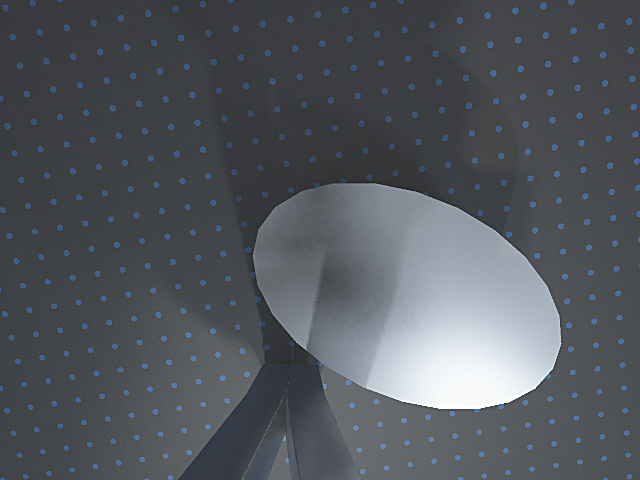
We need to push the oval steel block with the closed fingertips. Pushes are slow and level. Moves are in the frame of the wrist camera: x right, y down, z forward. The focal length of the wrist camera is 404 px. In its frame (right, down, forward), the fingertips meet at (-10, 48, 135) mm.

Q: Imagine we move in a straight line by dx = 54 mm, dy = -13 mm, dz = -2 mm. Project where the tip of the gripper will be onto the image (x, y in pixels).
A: (452, 345)

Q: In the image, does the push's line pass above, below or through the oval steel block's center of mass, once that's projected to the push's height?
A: Below it

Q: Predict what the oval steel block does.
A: It slides, and turns counterclockwise by about 15° (seen from above).

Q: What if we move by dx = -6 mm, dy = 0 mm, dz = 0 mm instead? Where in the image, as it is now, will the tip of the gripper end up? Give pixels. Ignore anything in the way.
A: (271, 382)

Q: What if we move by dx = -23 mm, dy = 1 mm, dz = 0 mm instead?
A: (221, 384)
